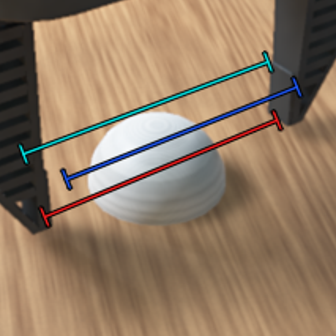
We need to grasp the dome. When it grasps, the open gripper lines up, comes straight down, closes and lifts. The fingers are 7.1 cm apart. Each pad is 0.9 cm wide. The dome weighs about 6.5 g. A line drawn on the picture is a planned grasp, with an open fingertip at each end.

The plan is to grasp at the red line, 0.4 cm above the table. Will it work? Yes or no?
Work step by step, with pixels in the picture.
Open fingertips: (44, 216) and (277, 120)
Way in: clear.
The fingers overlap it by 1.3 cm from their tips.
Width at the pads: 3.2 cm
Once gripped, the pads press on it about 15° from head-on.
Weight: about 6.5 g
Center of mass: (156, 160), 0.1 cm horizontally from the middle of where it's gripped
The pads can hold that.
Answer: Yes
